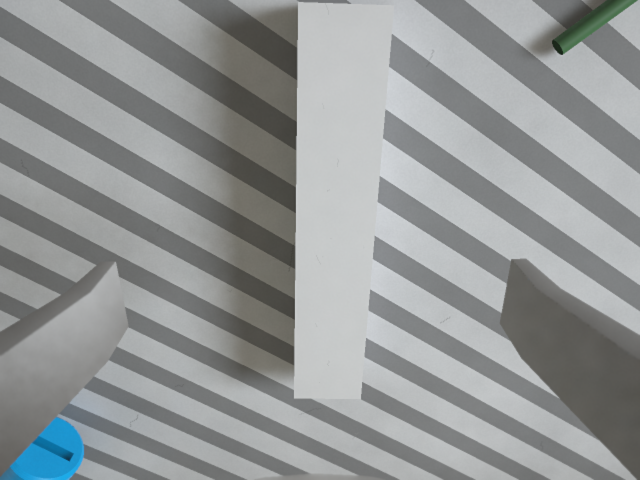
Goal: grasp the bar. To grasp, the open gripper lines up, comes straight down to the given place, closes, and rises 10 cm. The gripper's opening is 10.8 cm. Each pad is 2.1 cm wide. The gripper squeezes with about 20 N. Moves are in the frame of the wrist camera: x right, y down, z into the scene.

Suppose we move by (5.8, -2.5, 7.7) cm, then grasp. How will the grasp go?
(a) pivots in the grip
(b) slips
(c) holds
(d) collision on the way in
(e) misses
d
